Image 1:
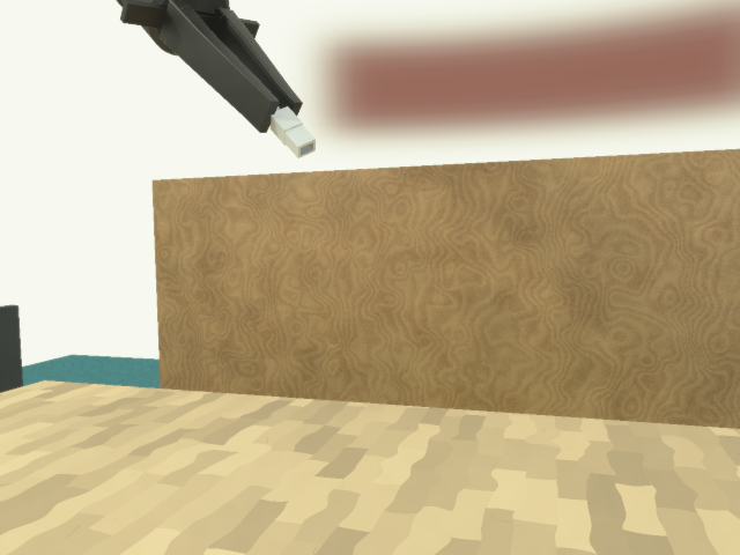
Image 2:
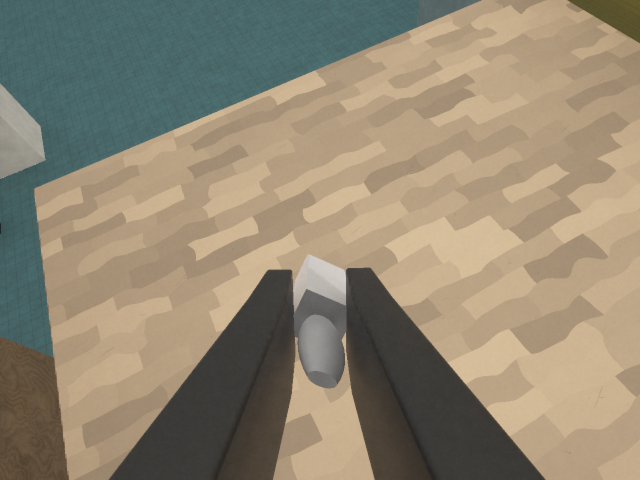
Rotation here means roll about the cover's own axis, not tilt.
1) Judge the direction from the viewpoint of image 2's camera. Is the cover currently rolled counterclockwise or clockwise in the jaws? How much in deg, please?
Clockwise, 26 degrees
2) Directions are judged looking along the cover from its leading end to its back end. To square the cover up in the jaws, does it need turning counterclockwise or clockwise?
Clockwise
